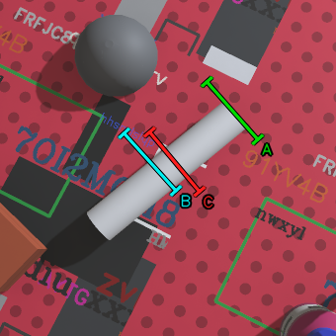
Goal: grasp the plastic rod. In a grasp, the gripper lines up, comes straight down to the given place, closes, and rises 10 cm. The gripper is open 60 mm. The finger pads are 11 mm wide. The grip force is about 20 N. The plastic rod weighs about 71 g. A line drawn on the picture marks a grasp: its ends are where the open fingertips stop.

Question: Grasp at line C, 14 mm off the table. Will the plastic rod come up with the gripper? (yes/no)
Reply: yes
